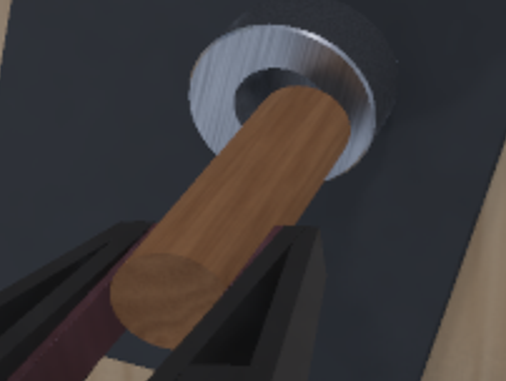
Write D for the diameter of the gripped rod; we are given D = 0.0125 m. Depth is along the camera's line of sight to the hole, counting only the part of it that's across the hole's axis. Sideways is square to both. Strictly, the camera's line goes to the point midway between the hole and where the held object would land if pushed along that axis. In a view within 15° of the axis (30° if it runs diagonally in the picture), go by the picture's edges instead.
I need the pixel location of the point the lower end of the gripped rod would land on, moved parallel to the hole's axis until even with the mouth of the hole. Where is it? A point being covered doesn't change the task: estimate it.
(312, 115)
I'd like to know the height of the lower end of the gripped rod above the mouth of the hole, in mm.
2.9 mm
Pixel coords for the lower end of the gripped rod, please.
(304, 126)
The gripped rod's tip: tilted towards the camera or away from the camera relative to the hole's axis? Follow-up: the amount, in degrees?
0°
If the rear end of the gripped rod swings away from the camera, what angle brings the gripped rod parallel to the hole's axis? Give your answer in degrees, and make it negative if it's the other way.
0
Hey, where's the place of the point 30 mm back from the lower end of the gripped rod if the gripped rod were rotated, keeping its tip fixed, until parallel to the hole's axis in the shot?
(200, 263)
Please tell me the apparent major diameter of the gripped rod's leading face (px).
95 px
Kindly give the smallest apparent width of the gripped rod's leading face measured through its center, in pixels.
77 px
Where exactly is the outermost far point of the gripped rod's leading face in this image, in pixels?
(280, 156)
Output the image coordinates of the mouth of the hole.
(281, 109)
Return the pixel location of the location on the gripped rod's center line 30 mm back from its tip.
(200, 263)
